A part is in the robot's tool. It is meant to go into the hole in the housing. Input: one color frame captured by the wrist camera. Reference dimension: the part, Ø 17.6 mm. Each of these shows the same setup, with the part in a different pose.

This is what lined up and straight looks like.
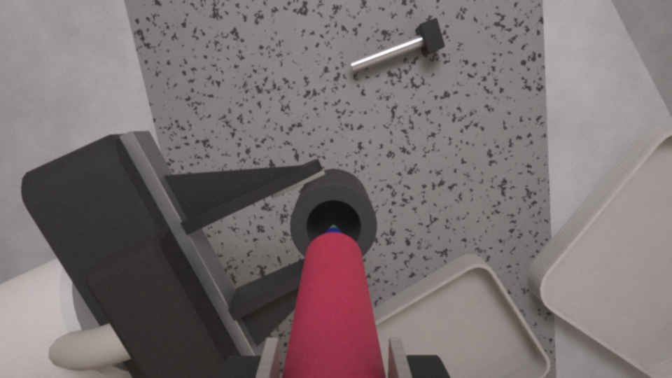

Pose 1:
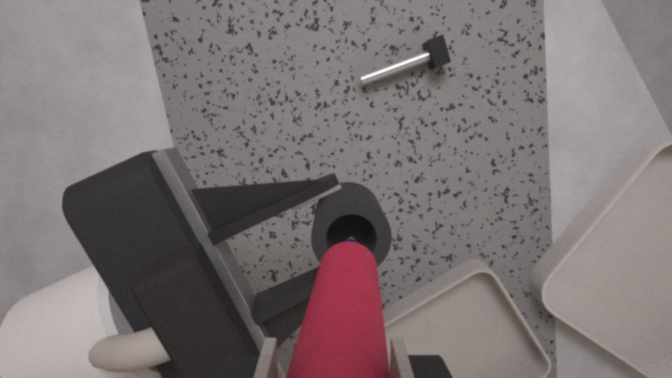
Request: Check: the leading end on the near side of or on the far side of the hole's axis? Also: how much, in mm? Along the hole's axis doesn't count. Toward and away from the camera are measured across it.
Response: near side, 4 mm
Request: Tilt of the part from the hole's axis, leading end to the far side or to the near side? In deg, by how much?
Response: far side, 4°
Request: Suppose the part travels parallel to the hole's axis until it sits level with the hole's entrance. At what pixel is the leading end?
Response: (350, 230)

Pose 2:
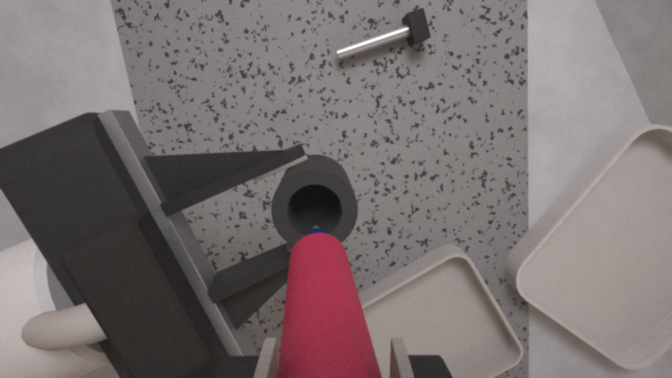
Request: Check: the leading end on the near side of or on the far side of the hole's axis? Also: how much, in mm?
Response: far side, 6 mm
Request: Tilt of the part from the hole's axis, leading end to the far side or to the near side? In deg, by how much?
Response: far side, 1°
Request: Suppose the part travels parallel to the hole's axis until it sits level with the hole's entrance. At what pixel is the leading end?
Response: (315, 225)

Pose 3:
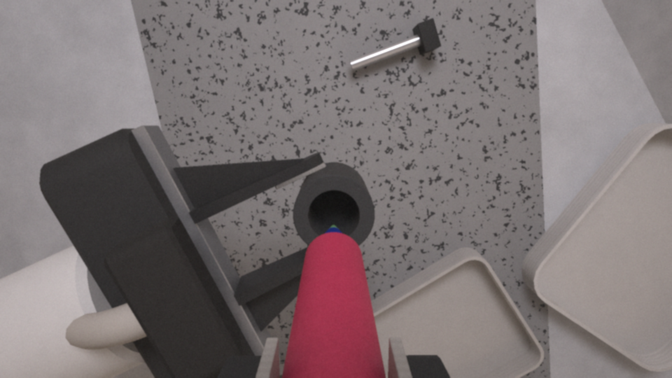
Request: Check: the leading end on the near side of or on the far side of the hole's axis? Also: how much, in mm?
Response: far side, 2 mm
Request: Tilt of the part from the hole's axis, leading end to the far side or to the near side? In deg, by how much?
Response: 0°
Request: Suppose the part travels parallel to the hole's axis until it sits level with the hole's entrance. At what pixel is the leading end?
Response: (333, 220)

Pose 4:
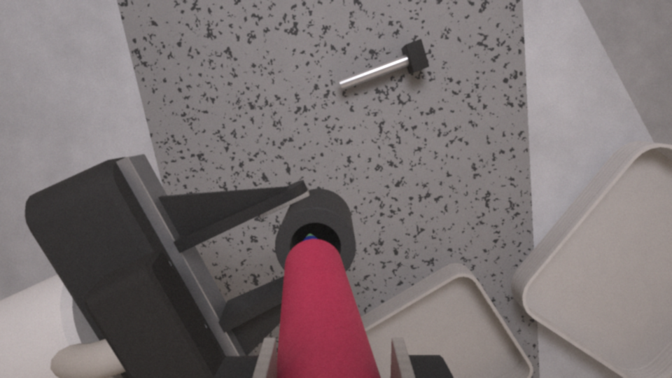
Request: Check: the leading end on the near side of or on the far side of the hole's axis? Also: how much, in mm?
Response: near side, 8 mm
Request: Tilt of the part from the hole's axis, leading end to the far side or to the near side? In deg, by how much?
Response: far side, 3°
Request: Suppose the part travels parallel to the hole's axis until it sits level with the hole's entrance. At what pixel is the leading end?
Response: (311, 228)

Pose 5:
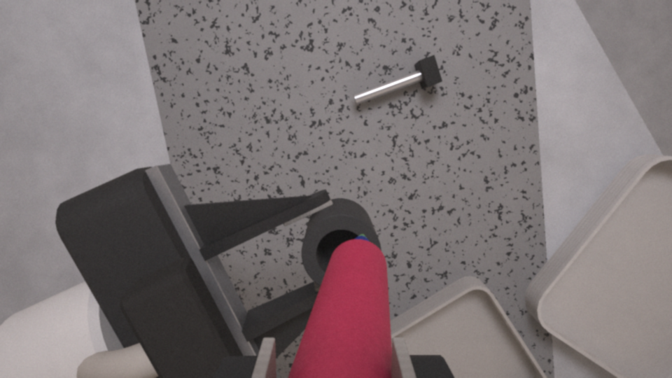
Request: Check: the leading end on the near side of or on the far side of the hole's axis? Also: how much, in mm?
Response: near side, 10 mm
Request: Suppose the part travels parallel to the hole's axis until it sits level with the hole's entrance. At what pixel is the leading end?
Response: (360, 228)

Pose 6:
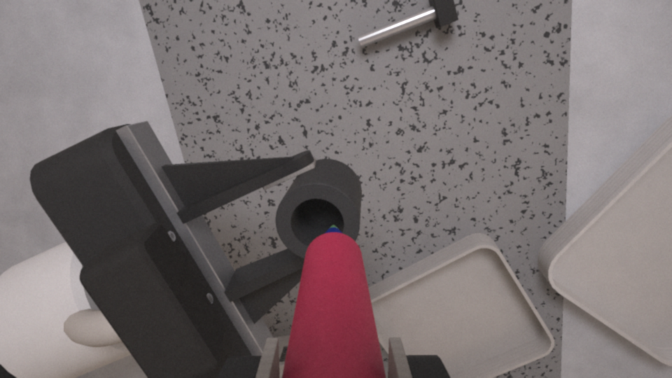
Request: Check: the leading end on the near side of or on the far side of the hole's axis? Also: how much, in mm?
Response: near side, 2 mm
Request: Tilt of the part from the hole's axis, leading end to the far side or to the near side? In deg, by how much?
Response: far side, 8°
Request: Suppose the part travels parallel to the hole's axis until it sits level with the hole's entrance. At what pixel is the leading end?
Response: (334, 223)

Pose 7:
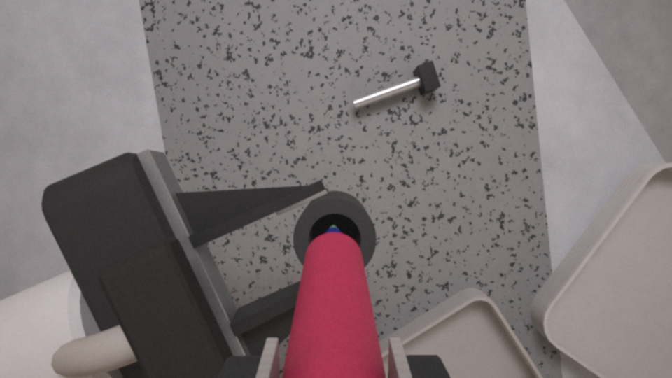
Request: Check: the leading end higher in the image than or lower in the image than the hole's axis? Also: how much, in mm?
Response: higher, 6 mm
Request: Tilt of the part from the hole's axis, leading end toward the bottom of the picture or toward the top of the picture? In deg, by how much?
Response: up, 7°
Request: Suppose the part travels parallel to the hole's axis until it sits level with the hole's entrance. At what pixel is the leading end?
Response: (333, 224)
